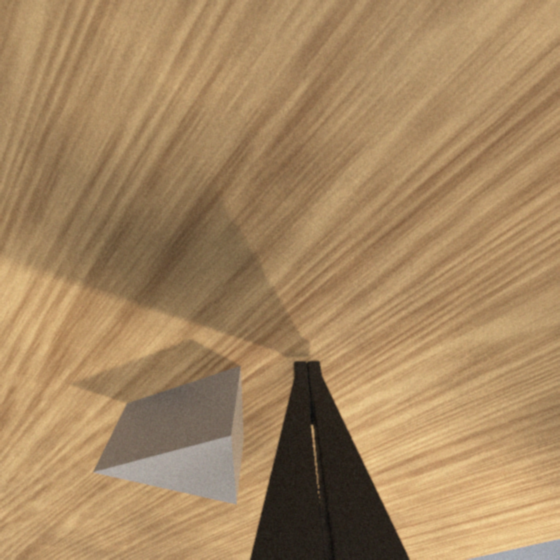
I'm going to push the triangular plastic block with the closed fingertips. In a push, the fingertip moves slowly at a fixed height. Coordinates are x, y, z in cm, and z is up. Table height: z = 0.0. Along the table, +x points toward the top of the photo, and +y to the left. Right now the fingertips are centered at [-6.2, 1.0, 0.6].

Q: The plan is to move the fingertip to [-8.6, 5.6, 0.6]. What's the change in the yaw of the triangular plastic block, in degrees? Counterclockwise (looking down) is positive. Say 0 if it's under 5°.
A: 34

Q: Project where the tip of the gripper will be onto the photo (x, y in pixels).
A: [202, 401]

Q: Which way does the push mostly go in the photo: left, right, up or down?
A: left

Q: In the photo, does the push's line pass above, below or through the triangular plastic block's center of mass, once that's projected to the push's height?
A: Above it

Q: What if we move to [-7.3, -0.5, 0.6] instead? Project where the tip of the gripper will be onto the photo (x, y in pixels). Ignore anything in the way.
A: [341, 383]
